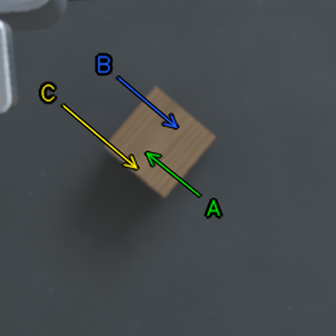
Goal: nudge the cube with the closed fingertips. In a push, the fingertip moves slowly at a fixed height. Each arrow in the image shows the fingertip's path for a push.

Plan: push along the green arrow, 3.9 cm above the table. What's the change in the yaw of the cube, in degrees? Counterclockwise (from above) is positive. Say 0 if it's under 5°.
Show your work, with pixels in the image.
The push goes from (199, 195) to (147, 153).
In the image, it goes mostly left.
The center of mass is at (160, 144).
The push's line passes below the center of mass.
Pushing left, below the center of mass, turns it clockwise.
Answer: -40
